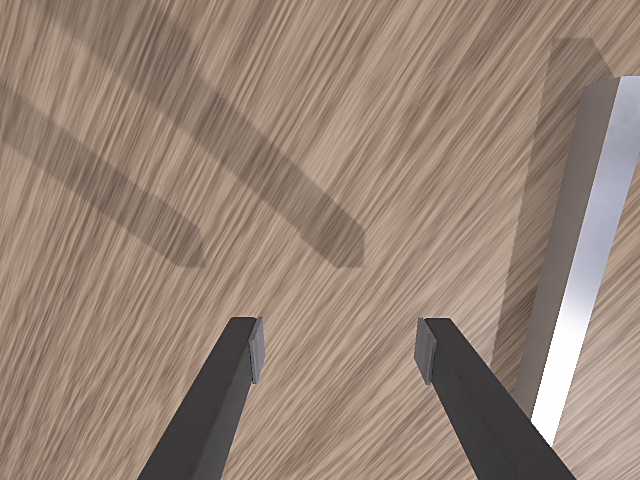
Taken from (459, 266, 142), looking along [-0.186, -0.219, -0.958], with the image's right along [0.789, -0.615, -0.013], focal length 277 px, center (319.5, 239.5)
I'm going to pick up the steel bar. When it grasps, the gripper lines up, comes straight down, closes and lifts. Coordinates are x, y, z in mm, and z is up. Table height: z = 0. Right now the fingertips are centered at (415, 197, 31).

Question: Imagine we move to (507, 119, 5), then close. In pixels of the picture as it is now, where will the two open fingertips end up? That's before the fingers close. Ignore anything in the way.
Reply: (488, 317) and (617, 318)

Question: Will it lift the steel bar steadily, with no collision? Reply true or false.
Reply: true
